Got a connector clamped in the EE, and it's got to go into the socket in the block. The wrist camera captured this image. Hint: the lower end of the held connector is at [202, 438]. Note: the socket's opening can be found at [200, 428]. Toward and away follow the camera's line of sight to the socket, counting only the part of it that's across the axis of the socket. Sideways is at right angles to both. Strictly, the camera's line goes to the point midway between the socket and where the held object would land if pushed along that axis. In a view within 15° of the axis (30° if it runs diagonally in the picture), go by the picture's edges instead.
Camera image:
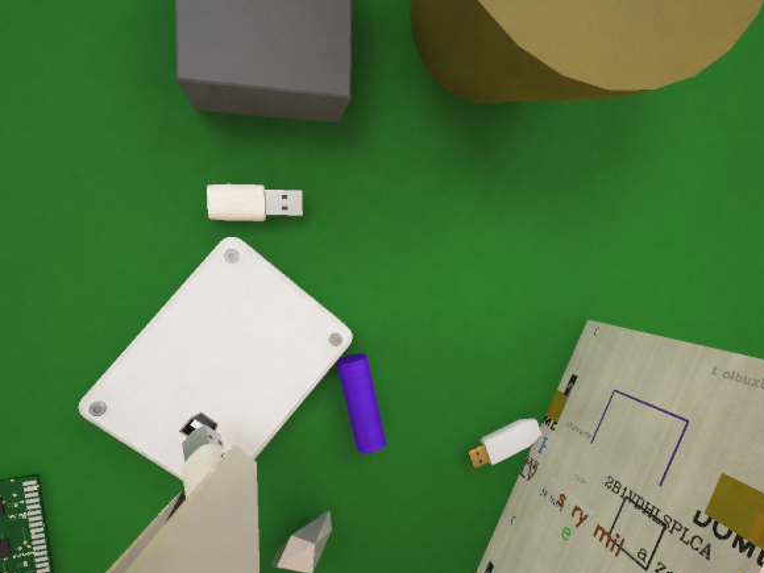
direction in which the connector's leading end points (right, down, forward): [-0.46, -0.28, 0.84]
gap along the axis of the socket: 18.8 mm
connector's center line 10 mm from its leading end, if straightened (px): [197, 454]
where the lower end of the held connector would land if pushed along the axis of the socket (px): [211, 415]

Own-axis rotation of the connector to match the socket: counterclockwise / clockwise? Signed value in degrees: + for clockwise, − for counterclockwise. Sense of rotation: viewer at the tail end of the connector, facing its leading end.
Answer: -5

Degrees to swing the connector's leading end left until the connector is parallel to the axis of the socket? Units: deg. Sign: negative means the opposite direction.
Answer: -17

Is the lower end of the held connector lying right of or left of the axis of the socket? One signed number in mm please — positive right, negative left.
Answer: +1.7

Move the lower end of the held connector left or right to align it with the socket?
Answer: left

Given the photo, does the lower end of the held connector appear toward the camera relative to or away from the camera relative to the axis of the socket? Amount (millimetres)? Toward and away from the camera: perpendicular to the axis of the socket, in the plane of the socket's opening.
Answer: 5.1 mm toward
